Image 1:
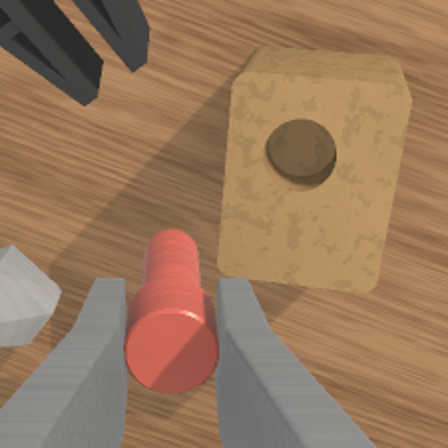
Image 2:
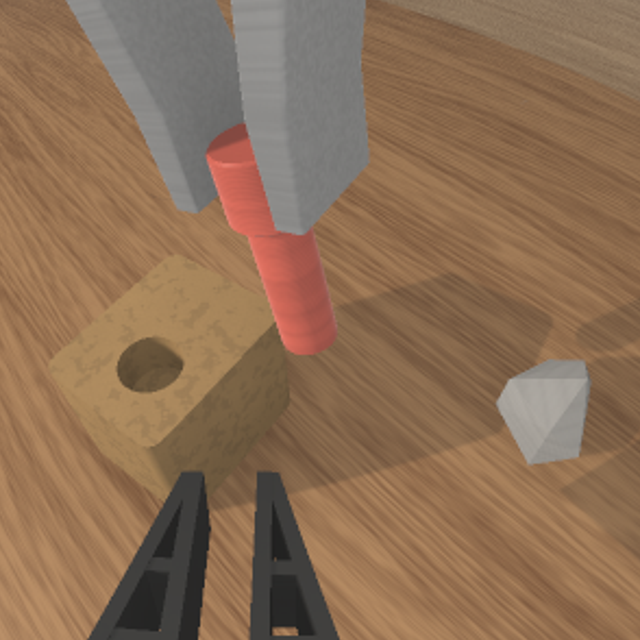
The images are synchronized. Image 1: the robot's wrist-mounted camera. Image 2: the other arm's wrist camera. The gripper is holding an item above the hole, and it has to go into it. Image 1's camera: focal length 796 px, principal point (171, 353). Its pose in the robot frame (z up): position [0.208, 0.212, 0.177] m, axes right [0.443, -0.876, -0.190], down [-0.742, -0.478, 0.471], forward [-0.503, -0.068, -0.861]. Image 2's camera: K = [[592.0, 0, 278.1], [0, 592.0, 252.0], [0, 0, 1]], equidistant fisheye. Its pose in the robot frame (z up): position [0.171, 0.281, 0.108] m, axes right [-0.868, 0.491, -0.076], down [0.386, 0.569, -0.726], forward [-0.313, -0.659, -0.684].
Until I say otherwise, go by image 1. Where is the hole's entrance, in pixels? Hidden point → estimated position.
(299, 156)

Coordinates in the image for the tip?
(171, 252)

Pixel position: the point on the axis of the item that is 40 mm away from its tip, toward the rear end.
(171, 331)

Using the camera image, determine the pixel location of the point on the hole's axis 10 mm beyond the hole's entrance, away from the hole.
(297, 168)

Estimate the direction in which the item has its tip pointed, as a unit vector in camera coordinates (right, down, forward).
[0.00, -0.48, 0.88]

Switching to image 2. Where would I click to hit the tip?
(310, 337)

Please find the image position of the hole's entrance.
(150, 363)

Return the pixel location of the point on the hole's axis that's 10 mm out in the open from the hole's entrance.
(138, 335)

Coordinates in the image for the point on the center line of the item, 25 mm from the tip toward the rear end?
(284, 247)

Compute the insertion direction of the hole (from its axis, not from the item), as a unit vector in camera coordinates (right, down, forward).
[0.08, 0.73, 0.68]

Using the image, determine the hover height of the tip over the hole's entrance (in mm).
2.3 mm

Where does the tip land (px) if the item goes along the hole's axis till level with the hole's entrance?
(311, 343)

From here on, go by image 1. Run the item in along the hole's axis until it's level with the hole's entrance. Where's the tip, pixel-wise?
(173, 249)

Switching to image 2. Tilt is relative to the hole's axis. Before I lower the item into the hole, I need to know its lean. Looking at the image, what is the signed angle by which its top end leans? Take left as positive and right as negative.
7.4°

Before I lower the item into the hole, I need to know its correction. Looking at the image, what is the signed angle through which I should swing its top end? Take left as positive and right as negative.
-7.4°

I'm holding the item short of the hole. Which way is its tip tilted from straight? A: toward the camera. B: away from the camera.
A
